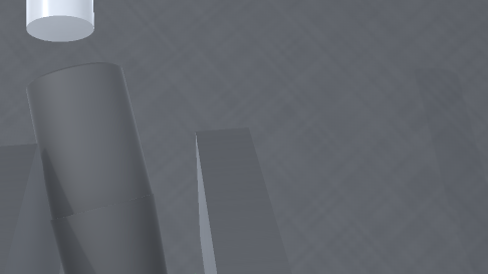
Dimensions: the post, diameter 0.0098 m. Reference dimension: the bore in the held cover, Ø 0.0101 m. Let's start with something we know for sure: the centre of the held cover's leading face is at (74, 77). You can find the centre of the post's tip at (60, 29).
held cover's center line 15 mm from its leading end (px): (96, 176)
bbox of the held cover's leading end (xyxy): [26, 61, 121, 92]
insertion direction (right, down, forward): [-0.07, -0.95, 0.32]
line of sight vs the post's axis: 67°
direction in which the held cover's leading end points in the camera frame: [-0.24, -0.94, 0.23]
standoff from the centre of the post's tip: 0.6 cm
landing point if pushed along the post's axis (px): (73, 40)
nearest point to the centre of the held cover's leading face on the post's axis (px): (61, 68)
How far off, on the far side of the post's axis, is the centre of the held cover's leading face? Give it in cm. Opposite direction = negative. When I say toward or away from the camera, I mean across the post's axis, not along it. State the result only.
0.4
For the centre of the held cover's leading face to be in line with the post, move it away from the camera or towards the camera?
towards
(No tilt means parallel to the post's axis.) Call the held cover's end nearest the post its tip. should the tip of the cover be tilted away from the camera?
yes
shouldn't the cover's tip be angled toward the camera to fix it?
no
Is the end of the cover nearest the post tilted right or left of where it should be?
left
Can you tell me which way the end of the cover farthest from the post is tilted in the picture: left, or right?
Right
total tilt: 11°
